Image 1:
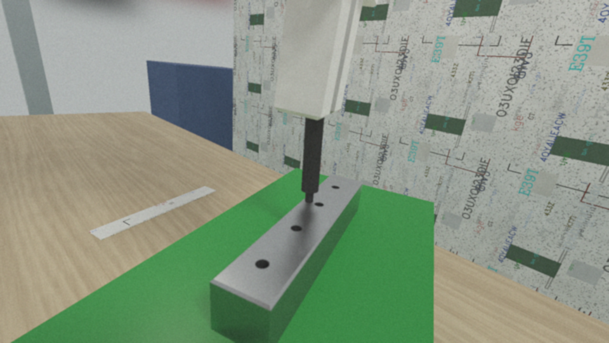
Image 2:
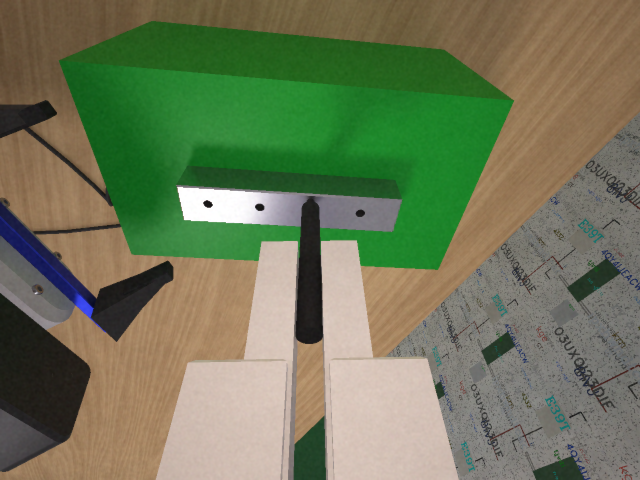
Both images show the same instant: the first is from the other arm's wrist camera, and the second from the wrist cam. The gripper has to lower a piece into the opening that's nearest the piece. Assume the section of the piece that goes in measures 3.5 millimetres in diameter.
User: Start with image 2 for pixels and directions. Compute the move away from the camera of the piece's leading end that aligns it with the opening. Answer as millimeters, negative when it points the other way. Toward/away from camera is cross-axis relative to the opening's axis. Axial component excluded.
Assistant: +4.5
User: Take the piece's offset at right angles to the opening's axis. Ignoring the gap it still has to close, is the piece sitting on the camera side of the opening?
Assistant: Yes
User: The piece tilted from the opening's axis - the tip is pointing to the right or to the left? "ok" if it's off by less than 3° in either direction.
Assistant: ok
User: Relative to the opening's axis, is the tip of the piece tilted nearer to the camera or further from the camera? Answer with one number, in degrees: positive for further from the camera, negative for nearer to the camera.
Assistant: +2
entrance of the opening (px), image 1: (319, 204)
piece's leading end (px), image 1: (309, 201)
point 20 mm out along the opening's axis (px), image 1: (325, 158)
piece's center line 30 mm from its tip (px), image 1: (314, 129)
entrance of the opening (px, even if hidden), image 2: (310, 210)
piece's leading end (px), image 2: (310, 201)
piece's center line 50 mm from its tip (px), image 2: (309, 290)
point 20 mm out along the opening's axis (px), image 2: (310, 241)
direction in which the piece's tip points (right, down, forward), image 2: [-0.02, -0.62, 0.79]
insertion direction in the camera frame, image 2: [-0.02, -0.65, 0.76]
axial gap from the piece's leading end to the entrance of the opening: 0.2 mm
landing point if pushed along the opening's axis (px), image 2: (310, 201)
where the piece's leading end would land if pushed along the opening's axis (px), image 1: (308, 201)
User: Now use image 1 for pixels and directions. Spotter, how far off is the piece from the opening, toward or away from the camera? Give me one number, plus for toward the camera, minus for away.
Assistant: -1.2 mm
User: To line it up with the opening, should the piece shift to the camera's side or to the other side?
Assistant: the camera's side
